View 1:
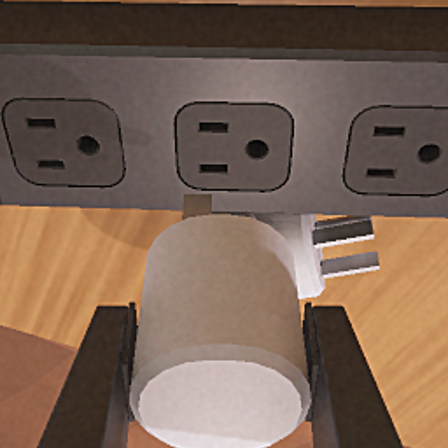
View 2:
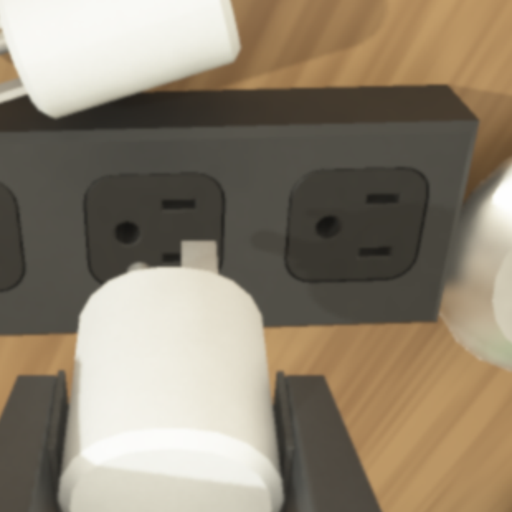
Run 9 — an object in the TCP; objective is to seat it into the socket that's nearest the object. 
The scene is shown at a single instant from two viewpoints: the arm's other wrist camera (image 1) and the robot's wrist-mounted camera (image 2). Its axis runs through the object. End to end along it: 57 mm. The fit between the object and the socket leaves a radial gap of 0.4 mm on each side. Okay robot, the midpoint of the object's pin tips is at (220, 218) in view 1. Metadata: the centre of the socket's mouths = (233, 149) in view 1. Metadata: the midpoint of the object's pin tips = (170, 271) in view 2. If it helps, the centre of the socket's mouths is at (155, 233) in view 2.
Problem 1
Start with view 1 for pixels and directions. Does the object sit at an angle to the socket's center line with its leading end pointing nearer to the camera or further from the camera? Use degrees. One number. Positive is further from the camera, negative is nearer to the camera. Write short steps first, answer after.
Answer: Leading end at (220, 218)
50 mm back along its center line: (220, 380)
If it were straight, that would be at (206, 396)
The difference has a component of 15.6 px nearer to the camera
At about 3.1 px/mm, that's 15.6 / 3.1 = 5.0 mm
Its rear end leans asin(5.0 / 50) = 6° that way, so its leading end points further from the camera
Answer: 6

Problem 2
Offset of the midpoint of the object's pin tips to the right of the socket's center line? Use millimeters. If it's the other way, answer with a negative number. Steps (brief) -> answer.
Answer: Leading end at (220, 218), socket at (233, 149)
Gap along the axis ≈ 22.2 mm
Pushed straight in, it lands at (224, 160)
Its miss has a component of 8.2 px to the left
Scale that way ≈ 3.93 px/mm
Offset = 8.2 / 3.93 = 2.1 mm
Answer: -2.1

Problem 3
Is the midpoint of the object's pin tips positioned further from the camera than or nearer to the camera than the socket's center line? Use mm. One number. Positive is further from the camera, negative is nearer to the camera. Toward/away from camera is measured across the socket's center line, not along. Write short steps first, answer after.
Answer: View 1: leading end at (220, 218), socket at (233, 149)
View 2: leading end at (170, 271), socket at (155, 233)
Let g be the gap along the axis, d the offset away from view 1's camera, and s the offset to the right in view 1
s ≈ -2.1 mm
In view 1 it looks 16.1 mm out along the axis: 0.59 g + 0.81 d + 0.01 s = 16.1
In view 2 it looks 7.4 mm out along the axis: 0.47 g - 0.88 d - 0.09 s = 7.4
Solving: g = 22.3 mm, d = 3.7 mm
Answer: 3.7

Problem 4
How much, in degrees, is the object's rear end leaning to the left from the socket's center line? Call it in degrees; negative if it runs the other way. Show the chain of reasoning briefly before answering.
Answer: Leading end at (220, 218)
50 mm back along its center line: (220, 380)
If it were straight, that would be at (206, 396)
The difference has a component of 12.1 px to the right
At about 5.41 px/mm, that's 12.1 / 5.41 = 2.2 mm
Its rear end leans asin(2.2 / 50) = 3° that way, so its leading end points to the left
Answer: -3
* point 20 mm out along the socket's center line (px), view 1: (230, 200)
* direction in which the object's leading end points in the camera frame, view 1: [0.01, -0.67, 0.75]
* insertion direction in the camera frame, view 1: [0.06, -0.74, 0.68]
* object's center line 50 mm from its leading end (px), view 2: (170, 473)
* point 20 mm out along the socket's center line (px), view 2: (158, 282)
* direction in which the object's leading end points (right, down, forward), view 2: [0.01, -0.67, 0.75]
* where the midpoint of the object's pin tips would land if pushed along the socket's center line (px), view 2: (165, 217)
